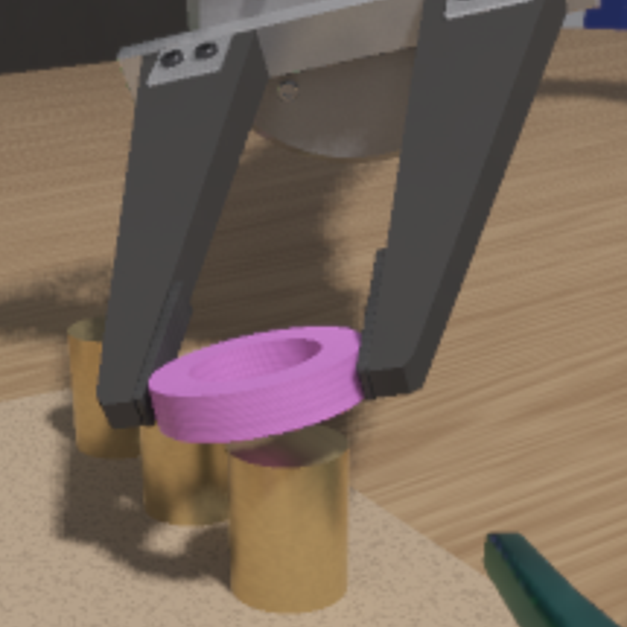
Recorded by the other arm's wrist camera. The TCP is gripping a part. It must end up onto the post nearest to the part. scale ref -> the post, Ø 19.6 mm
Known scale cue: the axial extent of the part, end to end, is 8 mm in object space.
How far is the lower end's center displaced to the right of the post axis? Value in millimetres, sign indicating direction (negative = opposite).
-4
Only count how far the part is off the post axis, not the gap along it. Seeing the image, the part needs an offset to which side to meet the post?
The right
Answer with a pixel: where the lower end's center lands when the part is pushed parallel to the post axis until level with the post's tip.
x=265, y=449
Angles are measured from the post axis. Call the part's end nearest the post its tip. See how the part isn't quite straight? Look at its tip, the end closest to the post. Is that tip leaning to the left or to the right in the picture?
Right
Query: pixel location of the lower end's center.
x=264, y=405
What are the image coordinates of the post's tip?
x=287, y=444
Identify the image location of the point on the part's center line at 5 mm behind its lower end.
x=258, y=375
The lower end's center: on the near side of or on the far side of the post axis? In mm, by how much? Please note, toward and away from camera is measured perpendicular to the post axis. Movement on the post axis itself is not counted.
2 mm to the near side
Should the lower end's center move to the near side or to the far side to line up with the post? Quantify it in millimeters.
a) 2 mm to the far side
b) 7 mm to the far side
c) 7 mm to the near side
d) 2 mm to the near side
a
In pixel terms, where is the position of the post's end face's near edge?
x=288, y=467
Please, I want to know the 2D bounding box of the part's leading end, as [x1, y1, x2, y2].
[159, 370, 371, 444]
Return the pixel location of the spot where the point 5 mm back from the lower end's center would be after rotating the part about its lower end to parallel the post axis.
x=263, y=375
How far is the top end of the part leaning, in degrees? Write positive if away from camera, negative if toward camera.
+4°
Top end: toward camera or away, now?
away
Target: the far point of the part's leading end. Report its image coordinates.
x=265, y=376
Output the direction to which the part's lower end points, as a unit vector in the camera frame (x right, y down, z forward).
[0.22, 0.92, 0.31]
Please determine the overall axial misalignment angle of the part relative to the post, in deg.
11
